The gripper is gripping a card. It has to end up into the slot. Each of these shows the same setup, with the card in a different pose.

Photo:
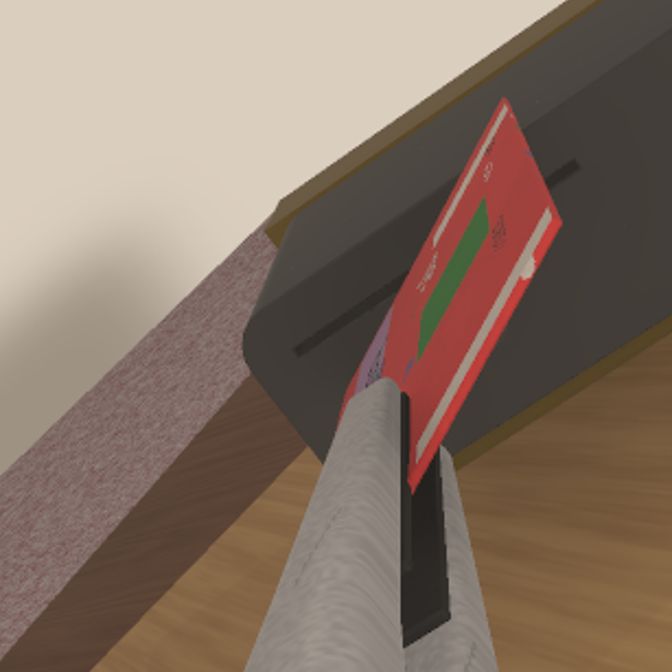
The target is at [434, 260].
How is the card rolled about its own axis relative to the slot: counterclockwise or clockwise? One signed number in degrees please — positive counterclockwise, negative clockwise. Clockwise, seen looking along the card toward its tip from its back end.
28
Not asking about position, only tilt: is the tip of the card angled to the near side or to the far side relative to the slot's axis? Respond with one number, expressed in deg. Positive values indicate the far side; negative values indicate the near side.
3
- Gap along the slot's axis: 0.8 mm

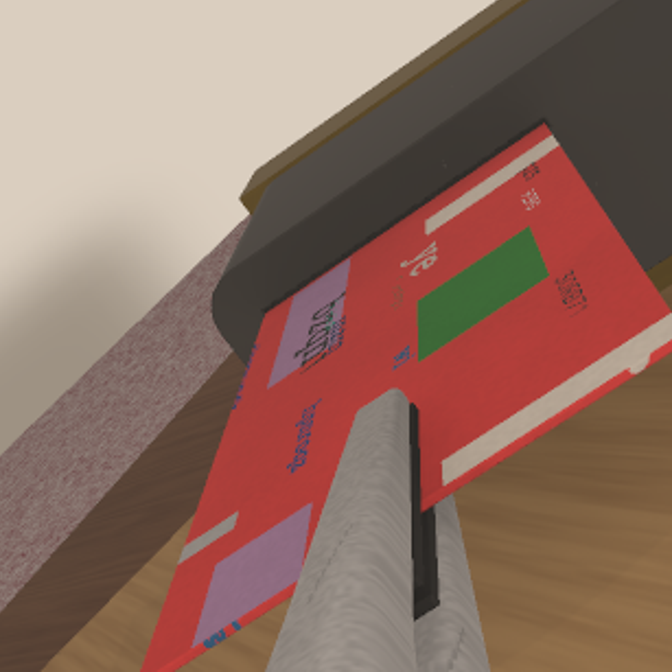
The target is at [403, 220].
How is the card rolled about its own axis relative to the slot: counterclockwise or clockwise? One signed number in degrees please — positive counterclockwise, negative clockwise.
0
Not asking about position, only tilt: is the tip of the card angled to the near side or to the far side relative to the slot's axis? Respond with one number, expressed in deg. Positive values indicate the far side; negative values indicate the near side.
0
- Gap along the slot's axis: 0.9 mm

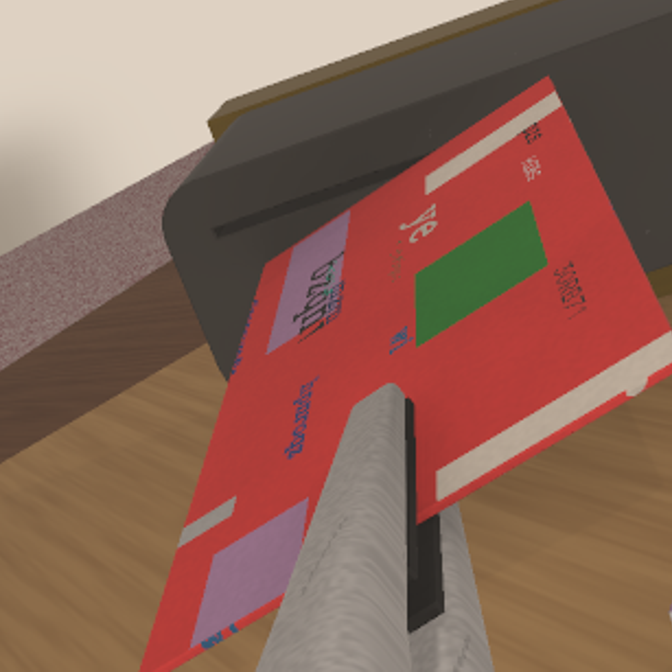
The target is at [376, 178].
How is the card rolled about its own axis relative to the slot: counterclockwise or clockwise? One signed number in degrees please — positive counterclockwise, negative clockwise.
16
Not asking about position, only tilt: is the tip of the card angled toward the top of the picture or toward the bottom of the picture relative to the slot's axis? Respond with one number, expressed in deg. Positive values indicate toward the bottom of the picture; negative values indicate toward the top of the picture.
-6
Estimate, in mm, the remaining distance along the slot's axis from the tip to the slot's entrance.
Hard to tell from nearly end-on: about 0 to 18 mm. A look from the side would help.

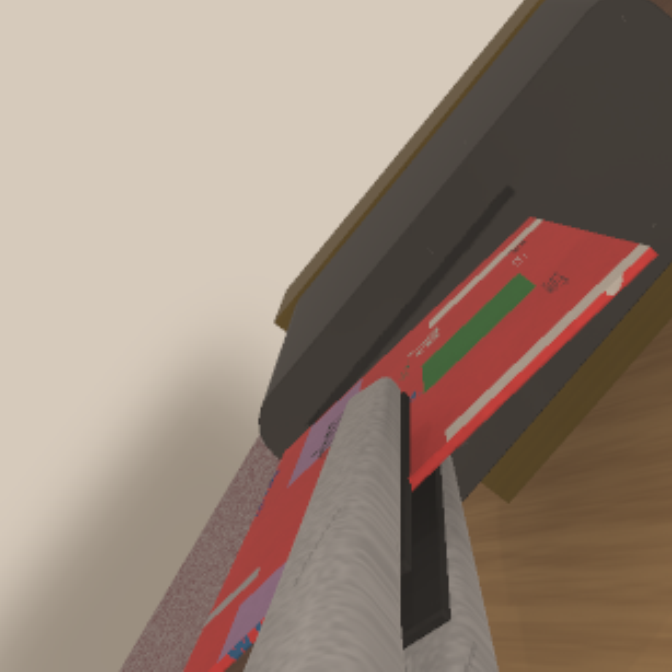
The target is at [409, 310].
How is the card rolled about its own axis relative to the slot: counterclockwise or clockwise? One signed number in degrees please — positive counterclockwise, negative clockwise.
-7
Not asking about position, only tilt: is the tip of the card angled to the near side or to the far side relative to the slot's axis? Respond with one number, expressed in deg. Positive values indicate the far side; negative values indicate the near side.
11
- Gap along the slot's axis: 13.7 mm

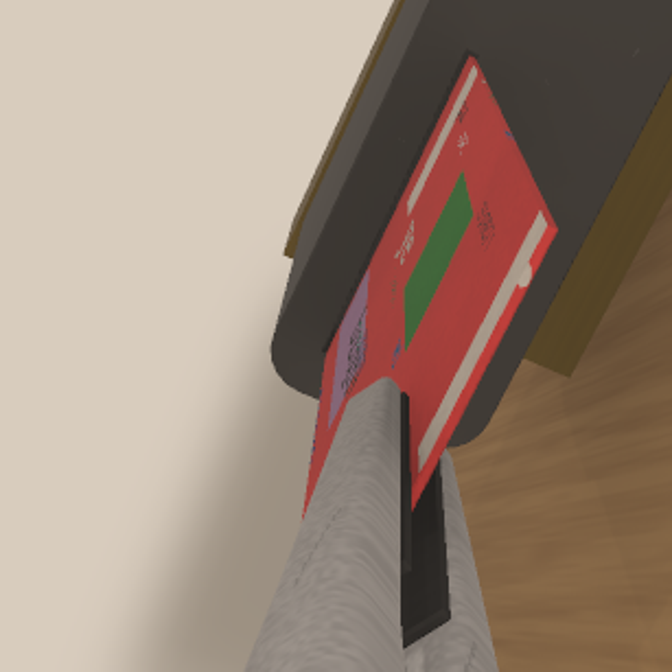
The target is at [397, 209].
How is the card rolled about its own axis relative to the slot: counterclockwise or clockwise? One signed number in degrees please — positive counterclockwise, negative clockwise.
0
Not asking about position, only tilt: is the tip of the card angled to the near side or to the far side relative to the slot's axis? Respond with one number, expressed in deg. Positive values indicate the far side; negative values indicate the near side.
0
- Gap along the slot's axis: 1.2 mm

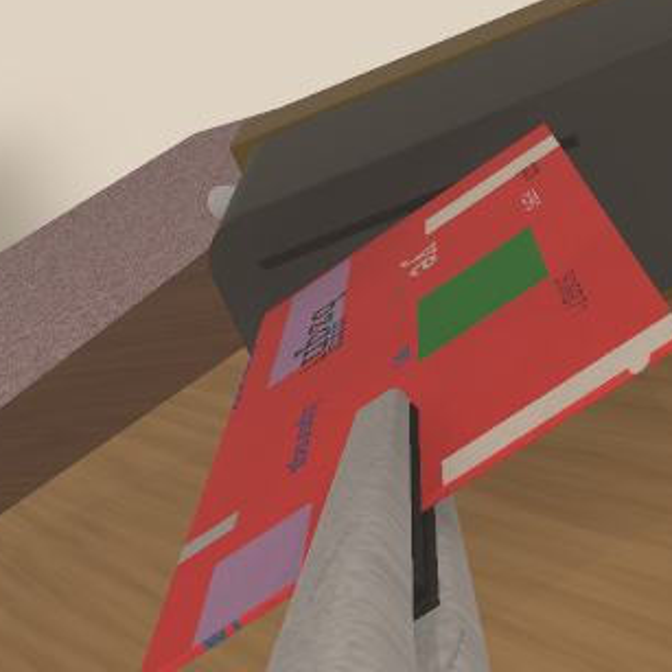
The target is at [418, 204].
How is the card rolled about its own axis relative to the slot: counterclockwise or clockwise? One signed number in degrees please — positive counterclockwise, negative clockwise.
13
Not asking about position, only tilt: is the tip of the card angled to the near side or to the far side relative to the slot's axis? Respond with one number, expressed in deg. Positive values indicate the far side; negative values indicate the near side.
1
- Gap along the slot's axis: 3.6 mm

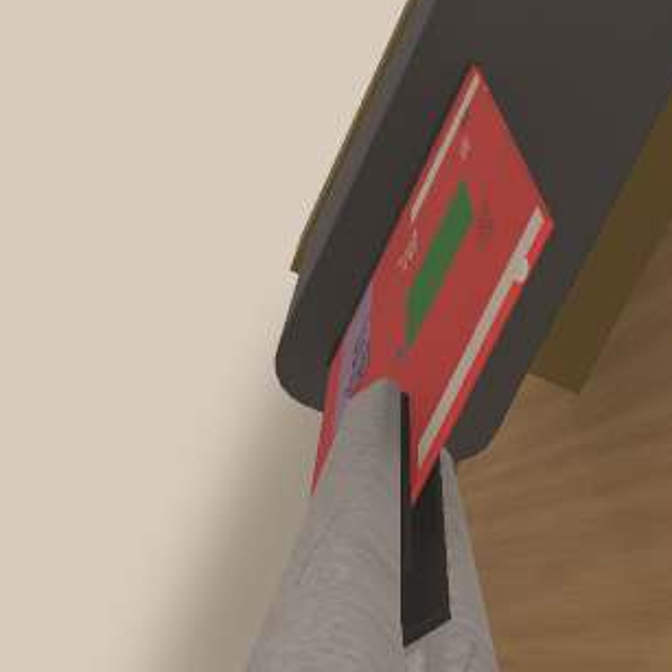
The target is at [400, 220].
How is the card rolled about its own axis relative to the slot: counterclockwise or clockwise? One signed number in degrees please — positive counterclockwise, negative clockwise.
0
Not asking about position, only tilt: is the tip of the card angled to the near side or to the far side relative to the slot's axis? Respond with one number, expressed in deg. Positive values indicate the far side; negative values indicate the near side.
0
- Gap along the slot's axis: 0.6 mm

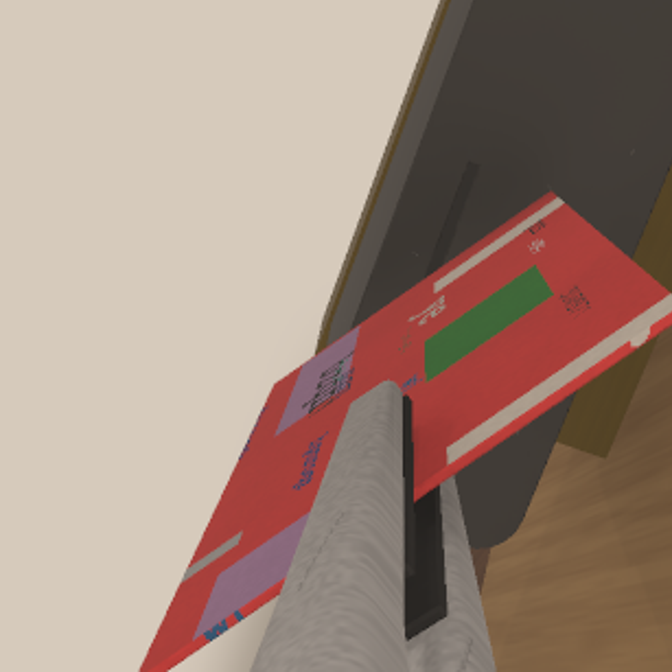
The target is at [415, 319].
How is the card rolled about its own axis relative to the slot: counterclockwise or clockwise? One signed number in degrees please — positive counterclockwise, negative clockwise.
-35
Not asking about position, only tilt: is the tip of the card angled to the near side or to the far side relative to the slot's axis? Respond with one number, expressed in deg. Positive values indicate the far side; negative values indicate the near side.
7
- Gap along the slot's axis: 3.7 mm
